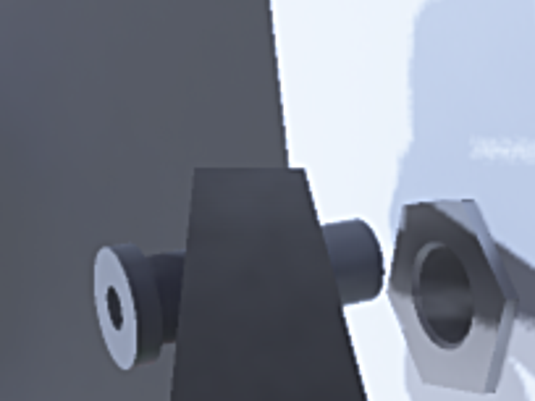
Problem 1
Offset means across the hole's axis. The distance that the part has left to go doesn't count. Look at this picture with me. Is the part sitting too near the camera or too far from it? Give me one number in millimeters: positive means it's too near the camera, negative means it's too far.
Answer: -7 mm
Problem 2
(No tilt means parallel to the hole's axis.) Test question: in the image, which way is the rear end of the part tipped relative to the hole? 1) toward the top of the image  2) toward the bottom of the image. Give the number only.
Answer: 2
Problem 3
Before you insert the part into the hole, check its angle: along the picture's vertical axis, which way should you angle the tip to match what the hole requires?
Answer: Down
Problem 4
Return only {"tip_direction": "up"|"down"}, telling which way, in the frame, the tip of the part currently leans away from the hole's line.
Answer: {"tip_direction": "up"}
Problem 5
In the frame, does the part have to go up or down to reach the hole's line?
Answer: It has to go down in the frame.
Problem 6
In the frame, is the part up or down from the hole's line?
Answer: It's up from the line in the frame.
